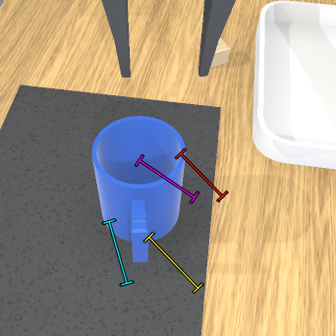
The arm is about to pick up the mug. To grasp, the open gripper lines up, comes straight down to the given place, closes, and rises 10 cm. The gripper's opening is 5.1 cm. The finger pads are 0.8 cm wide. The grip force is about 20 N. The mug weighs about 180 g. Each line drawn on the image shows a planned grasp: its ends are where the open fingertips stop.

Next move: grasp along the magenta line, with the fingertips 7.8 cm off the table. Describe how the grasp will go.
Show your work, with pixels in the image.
Open fingertips: (139, 160) and (194, 197)
Way in: clear.
The fingers overlap it by 0.3 cm from their tips.
Width at the pads: 0.4 cm
Once gripped, the pads press on it about 5° from head-on.
Weight: about 180 g
Center of mass: (140, 192), 2.8 cm horizontally from the middle of where it's gripped
The pads can hold that.
Answer: It's held firmly, and lifts cleanly.
